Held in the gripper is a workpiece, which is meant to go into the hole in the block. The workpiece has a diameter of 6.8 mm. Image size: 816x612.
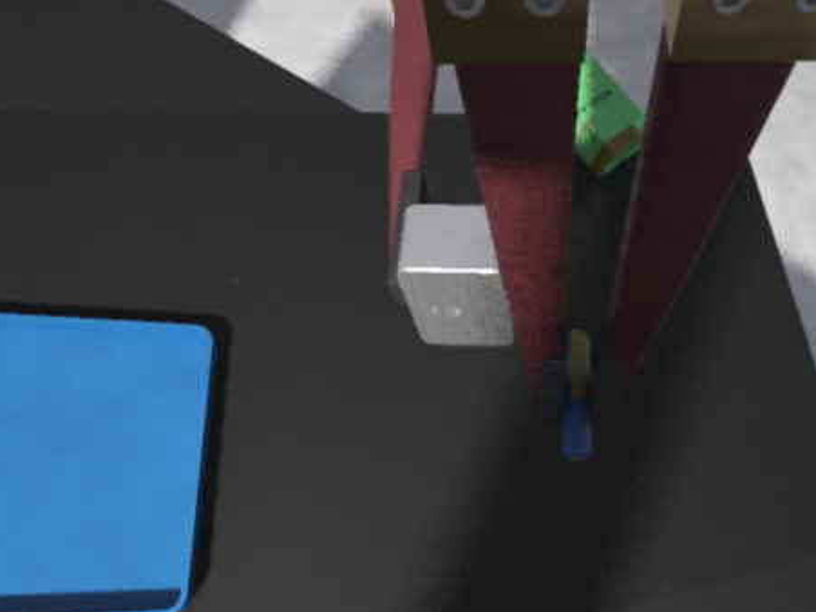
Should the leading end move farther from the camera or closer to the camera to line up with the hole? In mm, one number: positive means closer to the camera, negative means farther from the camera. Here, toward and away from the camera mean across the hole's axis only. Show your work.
Leading end at (575, 335), hole at (446, 311)
Gap along the axis ≈ 0.3 mm
Pushed straight in, it lands at (575, 334)
Its miss has a component of 15.8 px farther from the camera
Scale that way ≈ 1.77 px/mm
Offset = 15.8 / 1.77 = 8.9 mm
So: 8.9
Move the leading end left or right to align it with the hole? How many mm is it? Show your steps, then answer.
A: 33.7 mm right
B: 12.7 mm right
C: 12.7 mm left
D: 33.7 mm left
Leading end at (575, 335), hole at (446, 311)
Gap along the axis ≈ 0.3 mm
Pushed straight in, it lands at (575, 334)
Its miss has a component of 130.1 px right
Scale that way ≈ 3.86 px/mm
Offset = 130.1 / 3.86 = 33.7 mm
So: D
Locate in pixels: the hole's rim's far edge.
(447, 317)
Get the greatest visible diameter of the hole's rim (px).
29
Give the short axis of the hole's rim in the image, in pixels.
13
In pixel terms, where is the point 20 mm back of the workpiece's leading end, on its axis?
(576, 403)
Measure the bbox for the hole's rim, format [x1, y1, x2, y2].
[432, 304, 460, 317]
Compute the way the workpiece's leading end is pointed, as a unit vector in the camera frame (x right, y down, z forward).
[0.04, -0.89, 0.45]
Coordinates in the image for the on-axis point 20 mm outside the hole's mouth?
(439, 384)
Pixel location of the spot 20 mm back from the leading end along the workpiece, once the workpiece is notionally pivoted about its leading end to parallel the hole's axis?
(574, 406)
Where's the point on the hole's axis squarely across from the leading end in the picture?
(446, 312)
